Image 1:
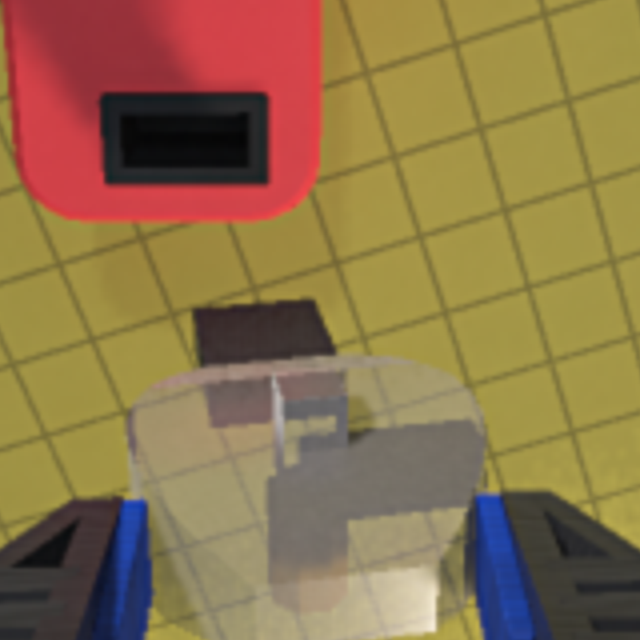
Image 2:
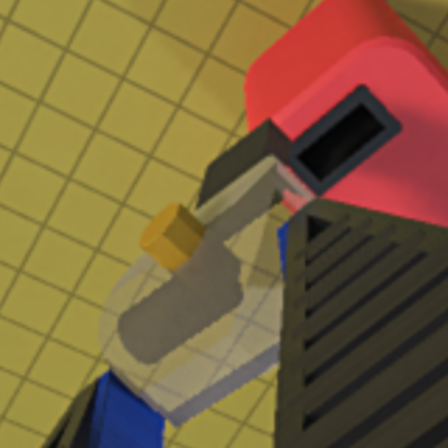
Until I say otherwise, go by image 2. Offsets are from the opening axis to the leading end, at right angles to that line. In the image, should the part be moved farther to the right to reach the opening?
Yes

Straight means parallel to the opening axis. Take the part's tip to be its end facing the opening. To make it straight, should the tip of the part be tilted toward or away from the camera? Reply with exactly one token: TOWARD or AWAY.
AWAY

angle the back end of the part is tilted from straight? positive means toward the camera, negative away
-4°

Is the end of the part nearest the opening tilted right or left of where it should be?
right

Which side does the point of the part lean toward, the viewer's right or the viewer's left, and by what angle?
The viewer's right, 9°

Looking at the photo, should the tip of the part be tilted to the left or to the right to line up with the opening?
To the left.

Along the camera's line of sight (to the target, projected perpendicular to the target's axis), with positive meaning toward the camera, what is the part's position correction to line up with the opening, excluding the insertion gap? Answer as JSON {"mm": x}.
{"mm": -12}

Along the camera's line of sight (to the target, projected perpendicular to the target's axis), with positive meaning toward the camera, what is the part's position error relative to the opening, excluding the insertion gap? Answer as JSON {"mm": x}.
{"mm": 12}

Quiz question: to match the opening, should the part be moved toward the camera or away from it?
Away from it
